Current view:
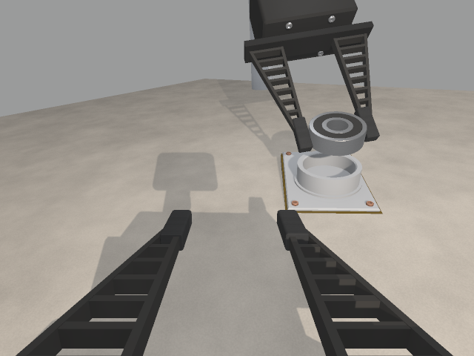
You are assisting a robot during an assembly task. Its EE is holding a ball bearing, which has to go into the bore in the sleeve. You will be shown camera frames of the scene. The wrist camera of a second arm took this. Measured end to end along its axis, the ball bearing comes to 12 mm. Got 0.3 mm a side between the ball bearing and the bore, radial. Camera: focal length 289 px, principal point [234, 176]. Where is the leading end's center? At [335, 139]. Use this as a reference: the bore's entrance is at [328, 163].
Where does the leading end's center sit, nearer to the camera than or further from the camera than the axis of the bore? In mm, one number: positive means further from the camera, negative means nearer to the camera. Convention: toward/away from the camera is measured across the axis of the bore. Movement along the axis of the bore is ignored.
-1.8

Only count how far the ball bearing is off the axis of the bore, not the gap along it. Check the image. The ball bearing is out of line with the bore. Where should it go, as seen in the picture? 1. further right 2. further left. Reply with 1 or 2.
2

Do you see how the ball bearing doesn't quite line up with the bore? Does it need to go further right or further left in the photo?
It needs to go further left.

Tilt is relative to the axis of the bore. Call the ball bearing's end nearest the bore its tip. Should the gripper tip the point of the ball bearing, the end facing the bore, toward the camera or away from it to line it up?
Toward the camera

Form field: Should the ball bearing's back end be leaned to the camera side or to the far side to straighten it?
The back end should be leaned 11° to the far side.

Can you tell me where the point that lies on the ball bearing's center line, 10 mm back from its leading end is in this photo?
[336, 128]

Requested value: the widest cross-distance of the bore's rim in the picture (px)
53 px

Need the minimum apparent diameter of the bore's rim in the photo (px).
24 px

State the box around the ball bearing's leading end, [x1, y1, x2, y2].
[307, 125, 363, 155]

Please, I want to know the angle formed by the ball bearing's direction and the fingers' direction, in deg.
61°

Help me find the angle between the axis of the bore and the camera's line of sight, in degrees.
62°

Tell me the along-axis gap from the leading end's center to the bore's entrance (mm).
21.6 mm

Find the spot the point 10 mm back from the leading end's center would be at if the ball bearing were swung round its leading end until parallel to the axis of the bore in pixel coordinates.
[336, 126]

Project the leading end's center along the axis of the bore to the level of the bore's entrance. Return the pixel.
[332, 165]

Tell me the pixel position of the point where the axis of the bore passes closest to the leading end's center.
[331, 138]
